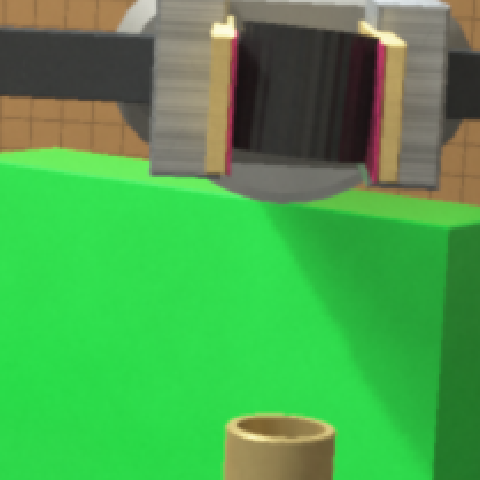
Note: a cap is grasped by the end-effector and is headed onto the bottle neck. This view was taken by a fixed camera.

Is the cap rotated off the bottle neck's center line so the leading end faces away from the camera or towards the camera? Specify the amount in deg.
towards, 4°
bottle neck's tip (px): (281,427)
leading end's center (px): (296,155)
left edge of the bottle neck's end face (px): (226,423)
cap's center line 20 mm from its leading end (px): (310,42)
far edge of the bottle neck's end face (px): (282,414)
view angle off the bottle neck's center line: 76°
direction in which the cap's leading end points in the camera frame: [-0.12, 0.99, 0.08]
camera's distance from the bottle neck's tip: 39.2 cm
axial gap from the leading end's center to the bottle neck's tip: 5.00 cm
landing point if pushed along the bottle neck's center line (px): (281,430)
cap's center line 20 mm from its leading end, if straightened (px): (302,41)
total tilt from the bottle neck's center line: 6°
